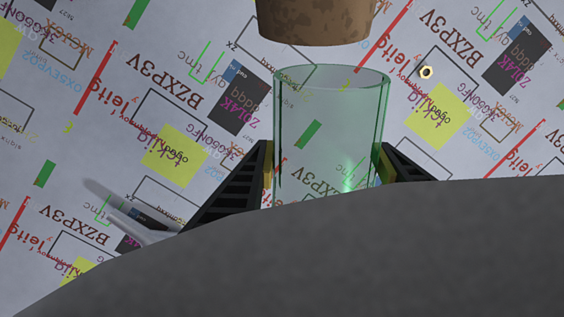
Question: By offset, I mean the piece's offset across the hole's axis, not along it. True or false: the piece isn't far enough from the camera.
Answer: True
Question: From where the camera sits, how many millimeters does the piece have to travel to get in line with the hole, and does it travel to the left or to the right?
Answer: 5.1 mm, to the right
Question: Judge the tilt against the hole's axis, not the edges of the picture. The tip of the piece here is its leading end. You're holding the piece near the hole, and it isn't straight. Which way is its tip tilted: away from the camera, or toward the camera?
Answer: away
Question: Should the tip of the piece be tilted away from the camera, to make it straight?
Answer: No
